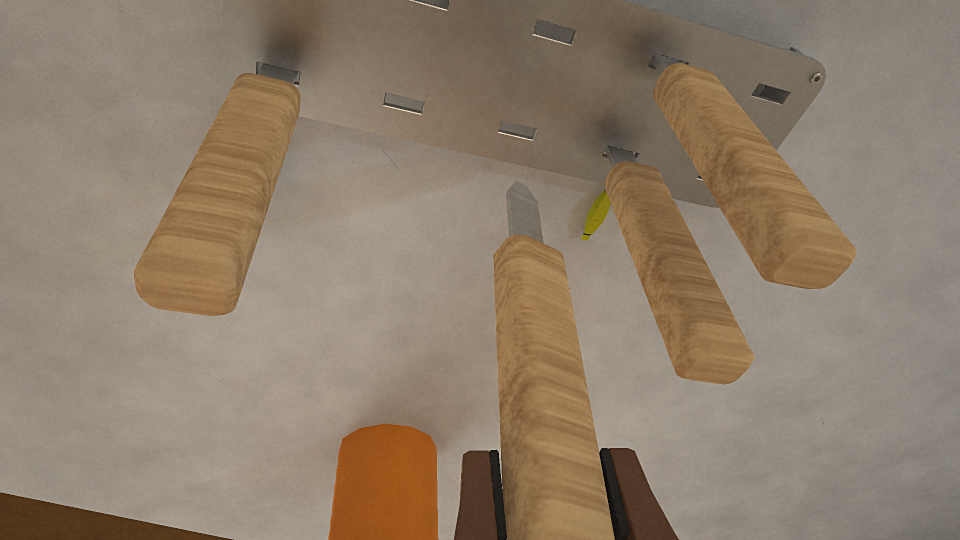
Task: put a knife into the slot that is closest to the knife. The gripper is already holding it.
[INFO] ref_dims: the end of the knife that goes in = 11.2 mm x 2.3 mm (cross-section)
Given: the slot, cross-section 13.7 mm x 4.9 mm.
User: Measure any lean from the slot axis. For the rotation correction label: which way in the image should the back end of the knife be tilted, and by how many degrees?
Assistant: Right, 3°
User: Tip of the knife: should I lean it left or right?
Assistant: Left.
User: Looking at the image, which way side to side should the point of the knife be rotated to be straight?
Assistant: Left
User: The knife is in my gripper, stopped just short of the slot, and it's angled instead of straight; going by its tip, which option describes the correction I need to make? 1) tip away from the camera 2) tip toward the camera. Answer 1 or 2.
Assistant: 2
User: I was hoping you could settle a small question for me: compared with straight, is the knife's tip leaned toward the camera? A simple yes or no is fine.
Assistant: No
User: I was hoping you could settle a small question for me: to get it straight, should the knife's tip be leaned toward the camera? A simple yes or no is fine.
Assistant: Yes
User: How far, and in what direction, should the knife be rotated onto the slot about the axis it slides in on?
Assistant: 13 degrees counterclockwise
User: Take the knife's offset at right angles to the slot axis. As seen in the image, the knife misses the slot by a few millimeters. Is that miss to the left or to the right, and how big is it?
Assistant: To the left, 3.1 mm
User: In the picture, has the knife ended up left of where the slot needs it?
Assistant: Yes
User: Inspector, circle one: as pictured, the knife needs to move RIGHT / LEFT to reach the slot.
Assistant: Right
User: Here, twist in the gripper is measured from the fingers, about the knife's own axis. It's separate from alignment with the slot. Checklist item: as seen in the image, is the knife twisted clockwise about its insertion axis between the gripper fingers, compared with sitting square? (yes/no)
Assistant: Yes
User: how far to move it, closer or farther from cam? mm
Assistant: closer, 3.5 mm
